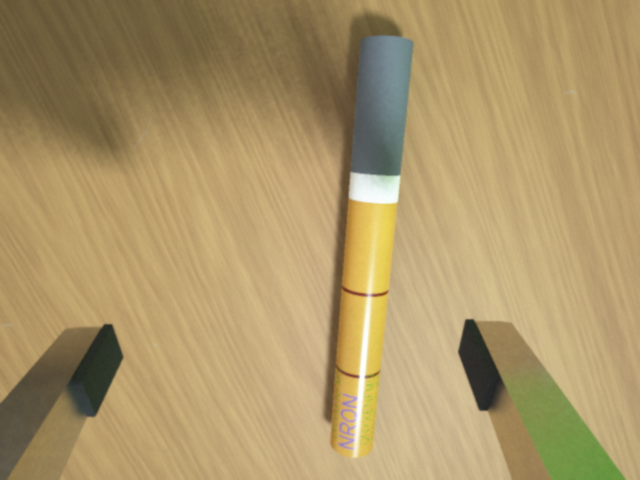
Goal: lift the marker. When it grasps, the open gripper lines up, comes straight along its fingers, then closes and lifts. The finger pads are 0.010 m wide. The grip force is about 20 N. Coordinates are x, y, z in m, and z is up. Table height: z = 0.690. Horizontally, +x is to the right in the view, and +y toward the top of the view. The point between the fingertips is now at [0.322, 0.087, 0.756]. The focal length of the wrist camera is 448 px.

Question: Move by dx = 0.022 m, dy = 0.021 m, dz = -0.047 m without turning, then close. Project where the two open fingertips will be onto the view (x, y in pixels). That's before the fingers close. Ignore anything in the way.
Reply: [249, 209] and [487, 206]

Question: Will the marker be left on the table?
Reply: Yes

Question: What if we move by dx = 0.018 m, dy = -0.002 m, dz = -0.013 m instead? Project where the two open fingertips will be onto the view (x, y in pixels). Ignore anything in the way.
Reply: [218, 322] and [518, 318]

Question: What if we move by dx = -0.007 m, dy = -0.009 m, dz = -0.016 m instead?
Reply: [122, 347] and [411, 342]

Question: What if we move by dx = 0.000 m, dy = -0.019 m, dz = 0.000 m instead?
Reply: [127, 418] and [455, 413]

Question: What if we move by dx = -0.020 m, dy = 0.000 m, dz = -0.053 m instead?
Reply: [127, 269] and [349, 267]

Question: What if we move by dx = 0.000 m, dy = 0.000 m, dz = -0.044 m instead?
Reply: [179, 278] and [416, 275]
